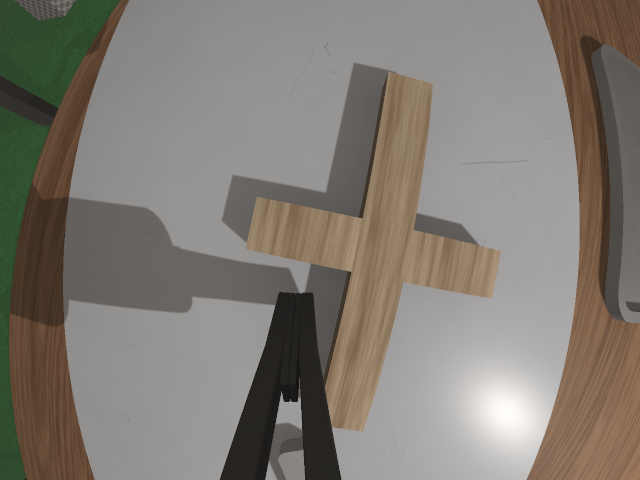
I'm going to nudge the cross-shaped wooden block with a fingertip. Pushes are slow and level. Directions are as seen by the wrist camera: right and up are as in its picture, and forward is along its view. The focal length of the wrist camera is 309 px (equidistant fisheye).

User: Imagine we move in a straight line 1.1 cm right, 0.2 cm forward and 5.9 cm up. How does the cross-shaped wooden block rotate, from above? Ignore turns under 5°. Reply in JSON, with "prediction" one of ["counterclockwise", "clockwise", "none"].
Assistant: {"prediction": "clockwise"}

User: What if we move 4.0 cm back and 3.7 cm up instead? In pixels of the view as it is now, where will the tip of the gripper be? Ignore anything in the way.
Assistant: [285, 205]

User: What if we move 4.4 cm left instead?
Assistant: [199, 300]
